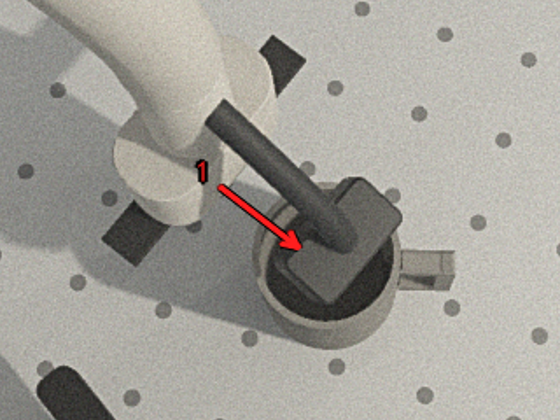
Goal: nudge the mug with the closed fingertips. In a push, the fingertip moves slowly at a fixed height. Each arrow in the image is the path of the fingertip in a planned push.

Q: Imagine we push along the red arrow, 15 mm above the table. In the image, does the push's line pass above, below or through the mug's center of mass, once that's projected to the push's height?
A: Through it

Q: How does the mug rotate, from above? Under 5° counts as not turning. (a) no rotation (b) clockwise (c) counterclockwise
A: a
